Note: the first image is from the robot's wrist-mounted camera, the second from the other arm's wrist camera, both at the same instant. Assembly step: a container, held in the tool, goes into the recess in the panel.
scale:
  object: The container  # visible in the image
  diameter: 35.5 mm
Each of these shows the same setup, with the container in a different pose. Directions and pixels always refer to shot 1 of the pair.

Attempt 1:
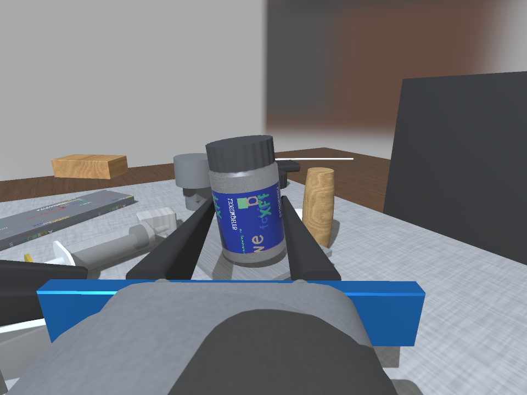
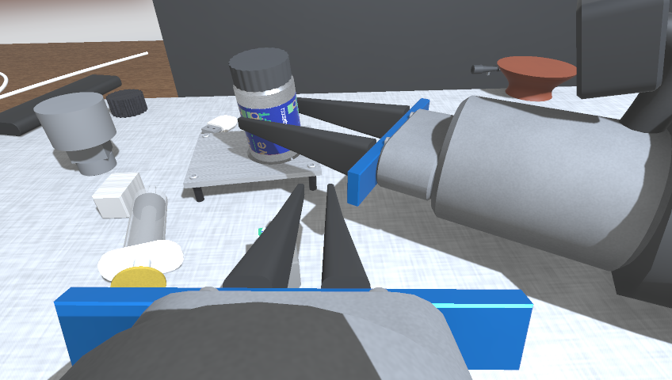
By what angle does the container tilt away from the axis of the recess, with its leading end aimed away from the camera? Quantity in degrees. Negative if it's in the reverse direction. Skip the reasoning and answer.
0
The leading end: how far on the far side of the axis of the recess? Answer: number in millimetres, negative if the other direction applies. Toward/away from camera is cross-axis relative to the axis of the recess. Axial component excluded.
-2
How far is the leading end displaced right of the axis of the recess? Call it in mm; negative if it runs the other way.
0
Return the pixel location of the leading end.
(254, 248)
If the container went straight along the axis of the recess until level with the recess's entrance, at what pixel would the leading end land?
(254, 252)

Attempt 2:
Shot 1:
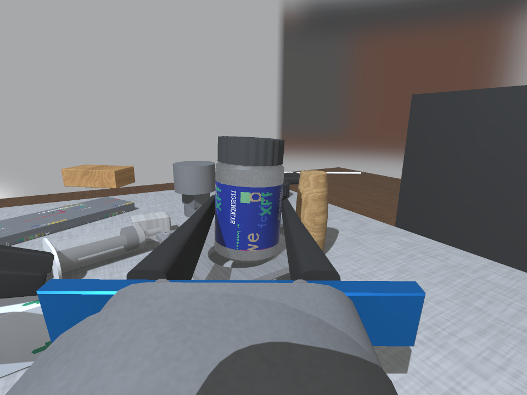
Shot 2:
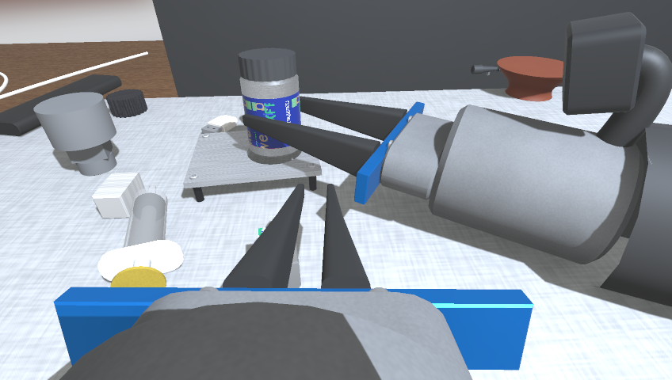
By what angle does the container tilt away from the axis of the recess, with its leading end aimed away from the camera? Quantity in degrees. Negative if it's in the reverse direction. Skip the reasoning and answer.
-1
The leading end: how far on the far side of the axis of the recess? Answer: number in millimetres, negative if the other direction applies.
0
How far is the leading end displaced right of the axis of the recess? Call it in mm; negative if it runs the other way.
+3
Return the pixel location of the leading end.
(246, 249)
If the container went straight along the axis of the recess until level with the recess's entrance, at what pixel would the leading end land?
(246, 251)

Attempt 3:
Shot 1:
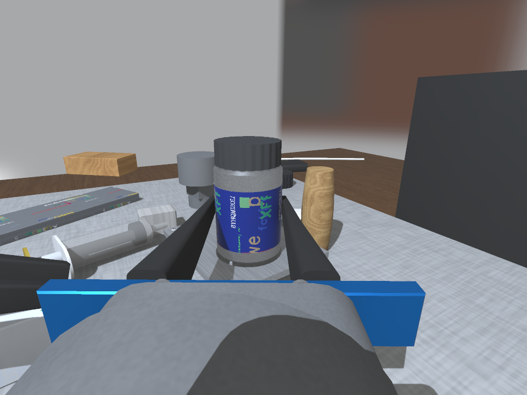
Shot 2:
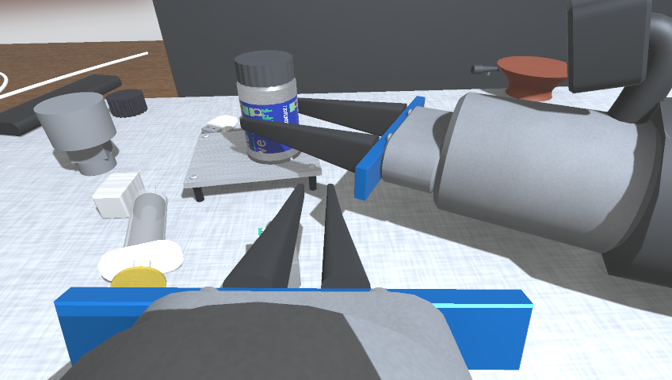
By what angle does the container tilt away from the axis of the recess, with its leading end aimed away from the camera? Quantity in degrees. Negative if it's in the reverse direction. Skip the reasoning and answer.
0
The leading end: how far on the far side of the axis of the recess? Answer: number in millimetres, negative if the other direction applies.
0
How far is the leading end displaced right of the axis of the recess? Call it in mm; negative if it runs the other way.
0
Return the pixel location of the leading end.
(248, 249)
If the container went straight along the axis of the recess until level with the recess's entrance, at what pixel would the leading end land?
(248, 249)

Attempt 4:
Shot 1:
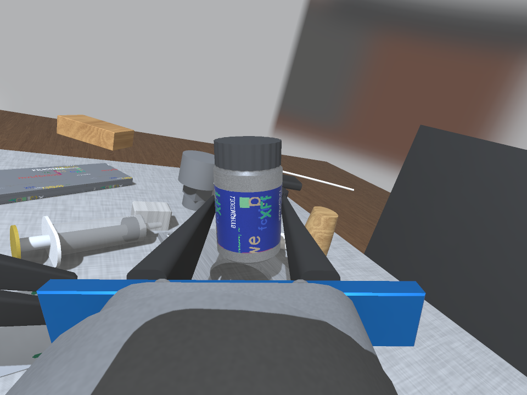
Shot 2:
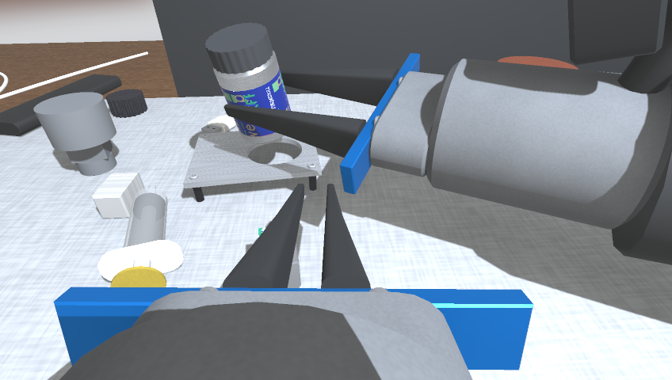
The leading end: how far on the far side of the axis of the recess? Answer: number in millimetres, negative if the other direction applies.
+3
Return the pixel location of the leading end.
(248, 249)
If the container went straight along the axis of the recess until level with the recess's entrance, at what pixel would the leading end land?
(242, 272)

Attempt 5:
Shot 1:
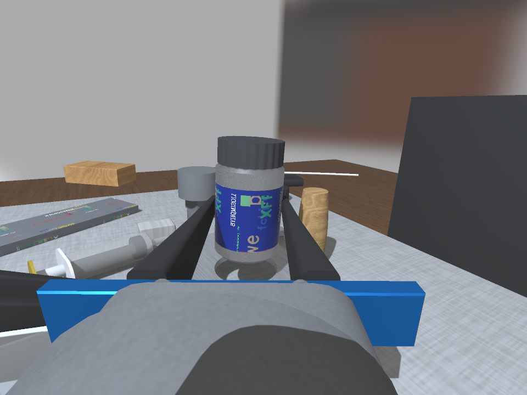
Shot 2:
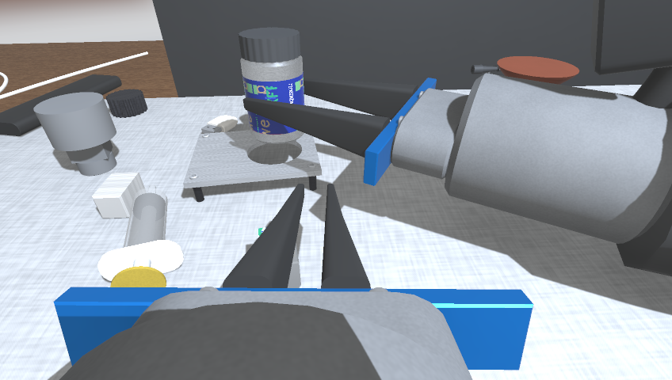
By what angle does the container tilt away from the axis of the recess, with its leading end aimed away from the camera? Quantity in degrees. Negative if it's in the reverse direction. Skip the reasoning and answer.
0
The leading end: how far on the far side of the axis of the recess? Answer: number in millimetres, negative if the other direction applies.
-5
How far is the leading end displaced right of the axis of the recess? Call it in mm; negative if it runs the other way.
0
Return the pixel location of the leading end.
(246, 249)
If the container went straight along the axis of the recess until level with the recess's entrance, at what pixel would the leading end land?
(246, 270)
